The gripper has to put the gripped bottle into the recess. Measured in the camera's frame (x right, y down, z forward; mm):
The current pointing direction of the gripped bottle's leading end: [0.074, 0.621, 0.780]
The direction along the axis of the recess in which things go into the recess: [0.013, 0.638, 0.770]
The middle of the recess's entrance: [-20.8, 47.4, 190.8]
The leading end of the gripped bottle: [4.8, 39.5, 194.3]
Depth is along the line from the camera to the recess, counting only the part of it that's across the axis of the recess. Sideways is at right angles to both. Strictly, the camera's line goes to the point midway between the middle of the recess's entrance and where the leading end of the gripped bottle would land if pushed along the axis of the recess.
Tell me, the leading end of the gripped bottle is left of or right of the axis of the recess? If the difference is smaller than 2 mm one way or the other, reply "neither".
right

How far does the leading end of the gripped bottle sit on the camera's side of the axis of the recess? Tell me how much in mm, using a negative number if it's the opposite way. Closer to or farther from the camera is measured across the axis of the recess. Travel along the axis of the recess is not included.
-5.3

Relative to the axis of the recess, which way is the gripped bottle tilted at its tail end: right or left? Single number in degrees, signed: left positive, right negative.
+4

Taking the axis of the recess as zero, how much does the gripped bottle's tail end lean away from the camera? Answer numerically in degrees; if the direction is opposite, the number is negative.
-1
